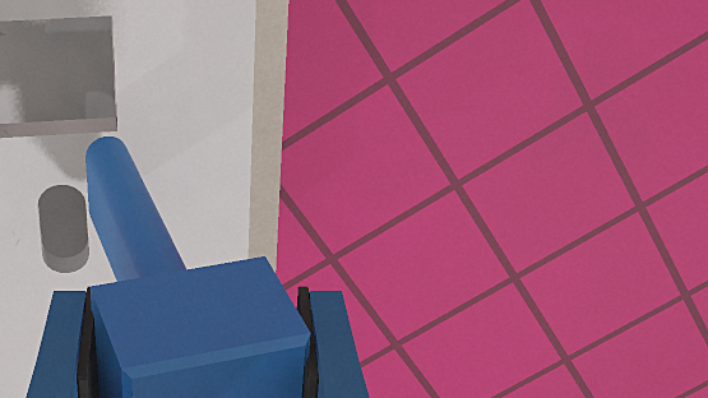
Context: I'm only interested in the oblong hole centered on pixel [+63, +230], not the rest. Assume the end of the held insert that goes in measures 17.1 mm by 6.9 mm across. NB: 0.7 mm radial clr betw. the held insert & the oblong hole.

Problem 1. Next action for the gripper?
Tilt the held insert's tail end 9.6 degrees left, pivoting on its leading end. Shift the held insert 8.1 mm left and 13.8 mm to the far side. Then guide it straight in.
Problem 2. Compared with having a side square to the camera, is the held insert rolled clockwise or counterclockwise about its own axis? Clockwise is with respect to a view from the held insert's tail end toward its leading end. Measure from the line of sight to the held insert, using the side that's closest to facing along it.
clockwise
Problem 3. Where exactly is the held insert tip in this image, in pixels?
[107, 182]
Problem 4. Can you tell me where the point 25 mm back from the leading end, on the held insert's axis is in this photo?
[146, 267]
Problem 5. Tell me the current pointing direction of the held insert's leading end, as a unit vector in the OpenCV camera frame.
[-0.28, -0.59, 0.75]
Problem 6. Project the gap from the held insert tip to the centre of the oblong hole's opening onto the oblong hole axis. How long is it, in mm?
7.8 mm
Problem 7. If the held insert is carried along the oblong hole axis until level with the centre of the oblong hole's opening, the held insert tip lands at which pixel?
[104, 158]
